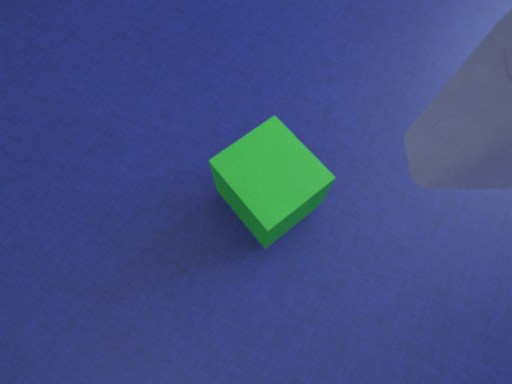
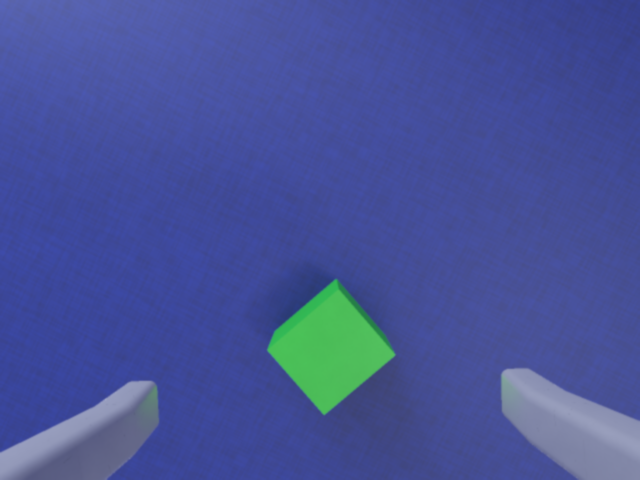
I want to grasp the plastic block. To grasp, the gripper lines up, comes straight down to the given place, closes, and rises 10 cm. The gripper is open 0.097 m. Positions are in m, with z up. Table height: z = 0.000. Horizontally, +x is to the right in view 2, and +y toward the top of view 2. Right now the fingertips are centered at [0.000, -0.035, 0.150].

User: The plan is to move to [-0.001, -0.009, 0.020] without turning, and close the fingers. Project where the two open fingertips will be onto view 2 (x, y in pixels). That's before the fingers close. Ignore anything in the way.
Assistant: [234, 266] and [414, 259]

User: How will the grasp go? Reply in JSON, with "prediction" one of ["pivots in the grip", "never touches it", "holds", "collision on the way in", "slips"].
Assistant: {"prediction": "never touches it"}

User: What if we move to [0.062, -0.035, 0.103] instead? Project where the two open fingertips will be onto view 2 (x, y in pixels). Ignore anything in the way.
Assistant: [364, 358] and [623, 349]

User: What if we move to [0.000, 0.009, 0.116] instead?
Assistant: [187, 242] and [469, 232]
